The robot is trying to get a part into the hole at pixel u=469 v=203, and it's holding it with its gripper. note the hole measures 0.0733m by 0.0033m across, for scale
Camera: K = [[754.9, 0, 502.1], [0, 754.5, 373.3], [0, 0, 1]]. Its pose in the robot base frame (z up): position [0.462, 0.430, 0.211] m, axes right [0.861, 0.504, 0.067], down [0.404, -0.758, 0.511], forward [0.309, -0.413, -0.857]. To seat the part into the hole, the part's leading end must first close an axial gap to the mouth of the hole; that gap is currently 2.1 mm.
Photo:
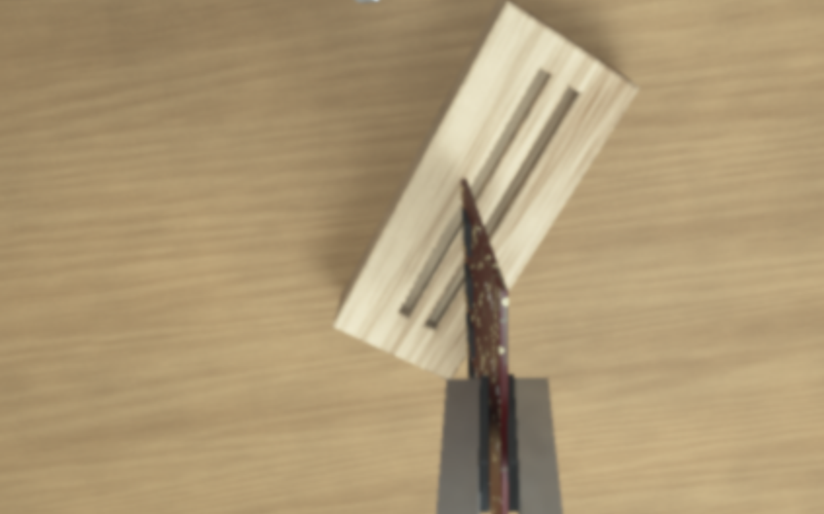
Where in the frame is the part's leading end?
(468, 306)

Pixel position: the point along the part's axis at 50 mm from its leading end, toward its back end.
(497, 415)

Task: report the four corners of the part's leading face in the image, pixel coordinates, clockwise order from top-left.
(460, 184), (466, 183), (474, 407), (469, 408)

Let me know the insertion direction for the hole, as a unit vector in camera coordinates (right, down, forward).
[-0.07, -0.51, 0.86]

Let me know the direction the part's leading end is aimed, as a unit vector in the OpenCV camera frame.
[-0.16, -0.55, 0.82]

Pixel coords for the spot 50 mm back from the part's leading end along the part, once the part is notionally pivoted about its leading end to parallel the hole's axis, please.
(474, 407)

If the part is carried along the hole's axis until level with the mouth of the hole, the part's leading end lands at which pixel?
(467, 303)

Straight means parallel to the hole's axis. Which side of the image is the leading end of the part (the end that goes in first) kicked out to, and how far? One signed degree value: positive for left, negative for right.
5°

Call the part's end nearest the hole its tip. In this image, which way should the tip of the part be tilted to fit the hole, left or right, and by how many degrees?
Right, 5 degrees

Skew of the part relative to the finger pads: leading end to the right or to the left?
left

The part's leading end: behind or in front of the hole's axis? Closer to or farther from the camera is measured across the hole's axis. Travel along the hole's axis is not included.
behind

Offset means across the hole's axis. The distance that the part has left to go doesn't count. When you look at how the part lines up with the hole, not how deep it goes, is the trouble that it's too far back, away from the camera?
Yes

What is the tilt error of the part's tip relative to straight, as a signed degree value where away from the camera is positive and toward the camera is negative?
-3°

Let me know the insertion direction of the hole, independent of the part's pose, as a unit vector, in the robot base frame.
[0.00, 0.00, -1.00]

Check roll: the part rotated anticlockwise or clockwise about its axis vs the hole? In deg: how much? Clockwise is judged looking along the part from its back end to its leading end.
anticlockwise, 32 degrees

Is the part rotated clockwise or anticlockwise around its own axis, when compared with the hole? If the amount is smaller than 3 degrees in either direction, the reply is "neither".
anticlockwise

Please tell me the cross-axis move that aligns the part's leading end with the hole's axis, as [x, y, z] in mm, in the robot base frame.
[-13.4, 24.8, 0.0]

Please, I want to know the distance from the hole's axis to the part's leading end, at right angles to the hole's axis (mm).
28 mm
